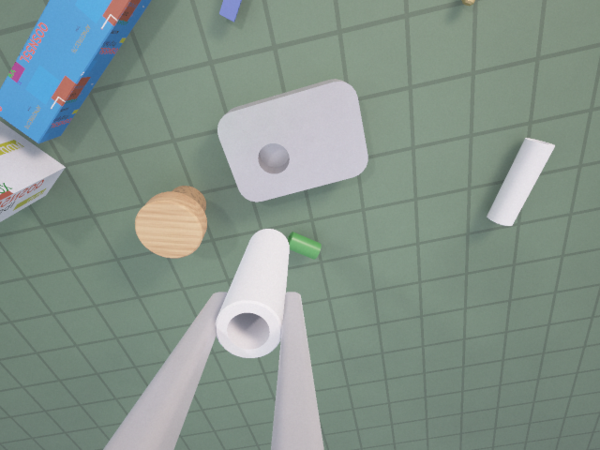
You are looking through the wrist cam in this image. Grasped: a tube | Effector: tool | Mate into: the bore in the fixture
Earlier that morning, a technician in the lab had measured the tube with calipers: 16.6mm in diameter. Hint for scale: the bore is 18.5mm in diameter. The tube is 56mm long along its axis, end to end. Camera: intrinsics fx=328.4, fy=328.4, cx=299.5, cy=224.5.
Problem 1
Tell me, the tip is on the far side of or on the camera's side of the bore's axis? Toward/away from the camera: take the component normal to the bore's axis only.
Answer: far side

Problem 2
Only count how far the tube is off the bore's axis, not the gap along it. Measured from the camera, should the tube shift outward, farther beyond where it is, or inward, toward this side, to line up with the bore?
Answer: Inward

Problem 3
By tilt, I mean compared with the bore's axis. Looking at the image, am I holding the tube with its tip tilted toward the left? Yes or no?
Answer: No

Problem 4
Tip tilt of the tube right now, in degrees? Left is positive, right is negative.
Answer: -3°

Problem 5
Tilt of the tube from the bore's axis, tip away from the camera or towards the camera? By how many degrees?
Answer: 10° away

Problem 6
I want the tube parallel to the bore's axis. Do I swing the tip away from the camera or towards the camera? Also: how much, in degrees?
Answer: 10° towards

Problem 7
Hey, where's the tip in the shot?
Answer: [268, 248]

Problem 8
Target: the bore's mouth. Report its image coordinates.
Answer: [273, 159]

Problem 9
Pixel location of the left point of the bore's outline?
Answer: [258, 156]

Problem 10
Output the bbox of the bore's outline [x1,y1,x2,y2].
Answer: [258, 143, 289, 174]

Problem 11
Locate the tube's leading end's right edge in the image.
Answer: [289, 250]

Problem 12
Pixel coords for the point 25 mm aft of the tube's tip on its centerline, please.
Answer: [262, 275]

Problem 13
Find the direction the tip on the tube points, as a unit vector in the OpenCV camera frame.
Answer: [0.00, -0.30, 0.95]

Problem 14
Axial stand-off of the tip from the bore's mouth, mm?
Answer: 75.3 mm

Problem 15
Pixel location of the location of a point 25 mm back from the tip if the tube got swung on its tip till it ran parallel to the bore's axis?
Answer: [265, 286]
